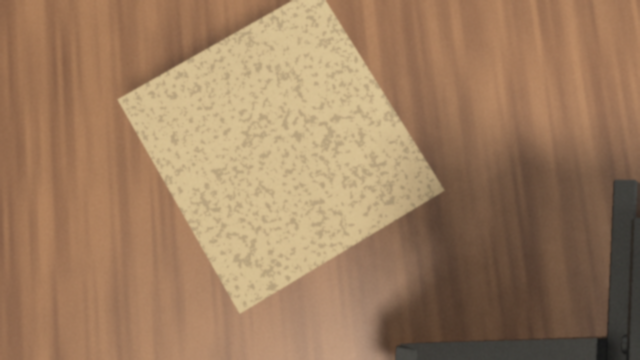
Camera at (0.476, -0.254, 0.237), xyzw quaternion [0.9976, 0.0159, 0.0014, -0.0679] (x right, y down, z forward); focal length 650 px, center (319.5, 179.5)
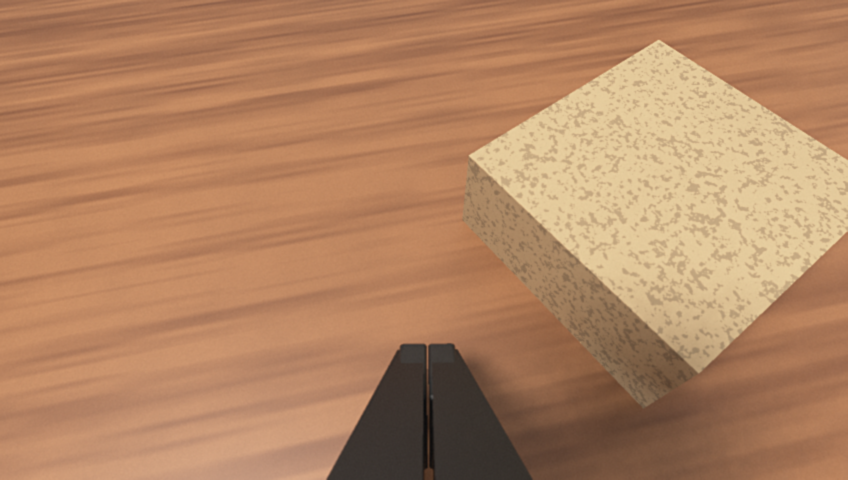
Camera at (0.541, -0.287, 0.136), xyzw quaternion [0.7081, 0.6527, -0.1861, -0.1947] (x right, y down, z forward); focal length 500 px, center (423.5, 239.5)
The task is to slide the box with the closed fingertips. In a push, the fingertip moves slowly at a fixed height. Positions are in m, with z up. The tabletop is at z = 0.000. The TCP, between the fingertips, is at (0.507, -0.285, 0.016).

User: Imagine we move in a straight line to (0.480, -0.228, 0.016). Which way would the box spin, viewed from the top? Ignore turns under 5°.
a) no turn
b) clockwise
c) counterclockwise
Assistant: c
